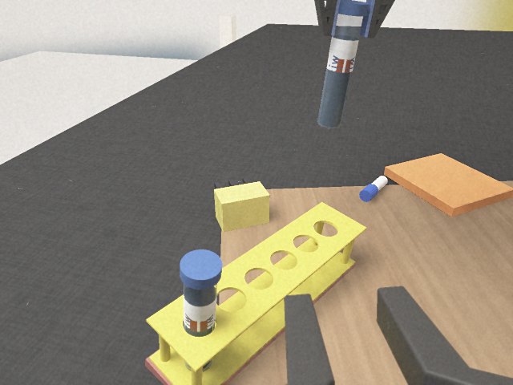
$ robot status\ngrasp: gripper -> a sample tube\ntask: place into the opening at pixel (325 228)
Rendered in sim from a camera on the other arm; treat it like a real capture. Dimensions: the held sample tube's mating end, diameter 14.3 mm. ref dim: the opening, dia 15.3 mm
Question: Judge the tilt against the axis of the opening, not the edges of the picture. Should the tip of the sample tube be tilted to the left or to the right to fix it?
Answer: The tip should be tilted to the left.

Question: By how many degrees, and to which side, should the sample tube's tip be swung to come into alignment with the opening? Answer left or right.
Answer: 1.7 degrees, left

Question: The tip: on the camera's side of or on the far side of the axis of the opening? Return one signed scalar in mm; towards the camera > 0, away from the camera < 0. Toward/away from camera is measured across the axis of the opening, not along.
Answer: -28

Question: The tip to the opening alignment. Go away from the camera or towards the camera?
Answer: Towards

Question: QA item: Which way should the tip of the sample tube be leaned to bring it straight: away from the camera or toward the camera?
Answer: The tip should be leaned 4.0° away from the camera.

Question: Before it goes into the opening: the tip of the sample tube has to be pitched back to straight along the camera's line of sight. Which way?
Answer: Away from the lens

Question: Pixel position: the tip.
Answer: (329, 125)

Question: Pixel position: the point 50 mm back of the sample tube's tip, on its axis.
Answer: (345, 37)

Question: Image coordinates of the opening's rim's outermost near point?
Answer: (324, 236)

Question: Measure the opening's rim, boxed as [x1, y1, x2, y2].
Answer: [313, 220, 338, 236]

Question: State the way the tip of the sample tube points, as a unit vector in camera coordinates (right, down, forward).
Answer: [-0.08, 0.85, 0.51]

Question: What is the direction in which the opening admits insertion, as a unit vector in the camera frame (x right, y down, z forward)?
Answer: [-0.09, 0.81, 0.57]

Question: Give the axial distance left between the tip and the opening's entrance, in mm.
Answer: 54 mm

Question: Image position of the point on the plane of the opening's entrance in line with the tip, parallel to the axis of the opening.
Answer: (313, 198)

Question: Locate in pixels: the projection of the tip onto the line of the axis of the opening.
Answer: (345, 151)
